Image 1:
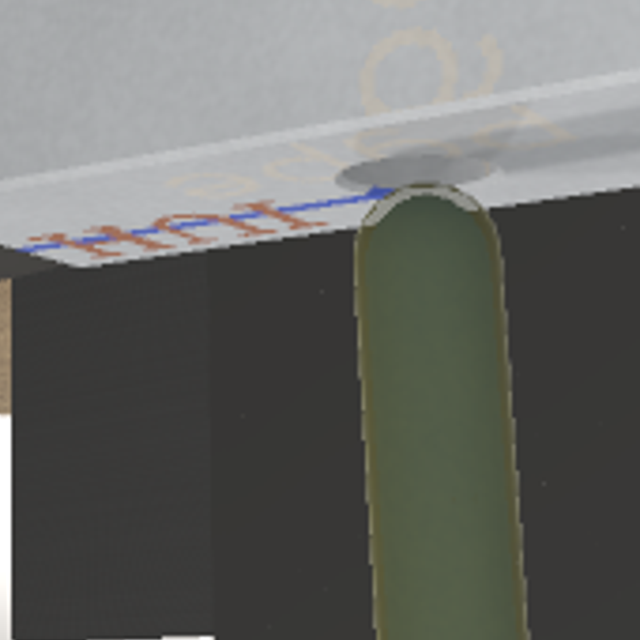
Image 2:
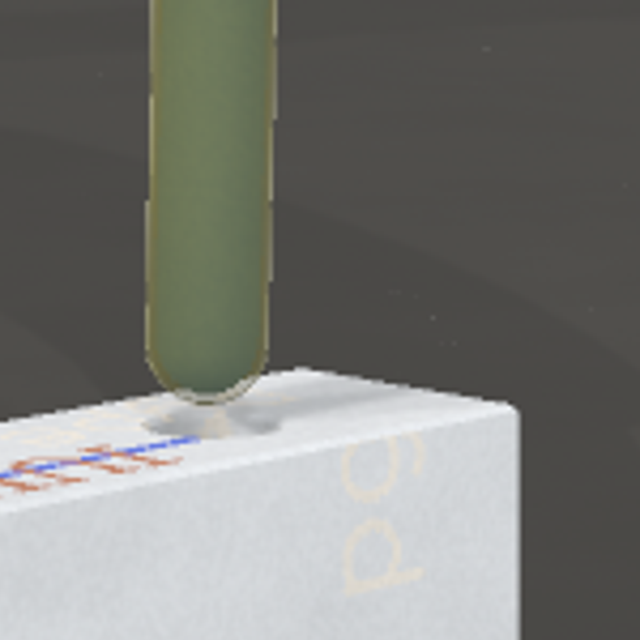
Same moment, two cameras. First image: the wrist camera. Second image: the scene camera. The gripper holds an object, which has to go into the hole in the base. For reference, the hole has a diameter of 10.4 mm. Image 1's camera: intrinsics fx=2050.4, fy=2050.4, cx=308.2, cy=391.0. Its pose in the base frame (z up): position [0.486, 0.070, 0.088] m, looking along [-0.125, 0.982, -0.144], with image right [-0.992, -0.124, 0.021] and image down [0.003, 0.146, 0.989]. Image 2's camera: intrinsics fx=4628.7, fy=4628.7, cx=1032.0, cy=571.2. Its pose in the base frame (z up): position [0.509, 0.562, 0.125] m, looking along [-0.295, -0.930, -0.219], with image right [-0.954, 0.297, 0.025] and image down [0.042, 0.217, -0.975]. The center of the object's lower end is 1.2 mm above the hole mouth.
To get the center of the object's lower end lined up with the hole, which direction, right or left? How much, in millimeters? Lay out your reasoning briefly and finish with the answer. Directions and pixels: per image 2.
Tip at (205, 403), hole at (214, 424)
Gap along the axis ≈ 1.2 mm
Pushed straight in, it lands at (205, 418)
Its miss has a component of 8.7 px left
Scale that way ≈ 12.84 px/mm
Offset = 8.7 / 12.84 = 0.7 mm
So: Right, 0.7 mm
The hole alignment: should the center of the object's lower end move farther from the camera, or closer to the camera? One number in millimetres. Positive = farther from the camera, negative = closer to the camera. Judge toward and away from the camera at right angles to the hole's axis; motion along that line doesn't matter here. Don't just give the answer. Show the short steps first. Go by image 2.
Image 2: tip at (205, 403), hole at (214, 424)
Image 1: tip at (422, 185), hole at (419, 177)
Let g be the gap along the axis, d the offset away from image 2's camera, and s the offset to the right in image 2
s ≈ -0.7 mm
In image 2 it looks 1.7 mm out along the axis: 0.98 g + 0.19 d = 1.7
In image 1 it looks 0.5 mm out along the axis: 0.97 g - 0.23 d + 0.08 s = 0.5
Solving: g = 1.2 mm, d = 2.7 mm
So: -2.7
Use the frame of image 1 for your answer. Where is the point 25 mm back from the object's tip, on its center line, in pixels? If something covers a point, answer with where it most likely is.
(447, 569)
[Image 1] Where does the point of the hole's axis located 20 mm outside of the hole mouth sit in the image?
(428, 476)
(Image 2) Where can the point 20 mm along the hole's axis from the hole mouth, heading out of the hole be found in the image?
(211, 172)
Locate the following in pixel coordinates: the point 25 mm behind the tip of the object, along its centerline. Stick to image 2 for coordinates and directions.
(212, 88)
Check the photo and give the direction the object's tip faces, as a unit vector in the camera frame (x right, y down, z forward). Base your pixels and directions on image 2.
[-0.06, 0.98, 0.21]
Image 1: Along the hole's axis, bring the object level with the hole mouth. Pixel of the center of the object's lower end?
(421, 166)
